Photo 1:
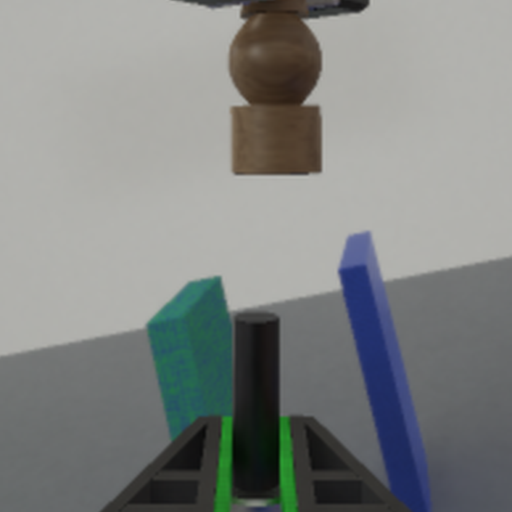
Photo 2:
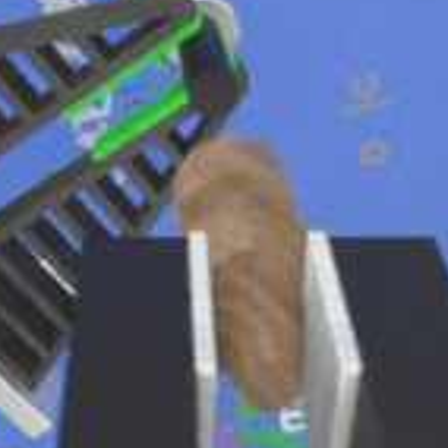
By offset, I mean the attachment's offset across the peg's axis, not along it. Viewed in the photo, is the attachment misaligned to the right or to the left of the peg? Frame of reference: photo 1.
Right
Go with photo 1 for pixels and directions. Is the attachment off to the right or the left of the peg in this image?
The right
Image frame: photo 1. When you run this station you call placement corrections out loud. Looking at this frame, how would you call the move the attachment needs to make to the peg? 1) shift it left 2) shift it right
1
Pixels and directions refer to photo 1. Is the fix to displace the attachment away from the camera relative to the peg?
Yes
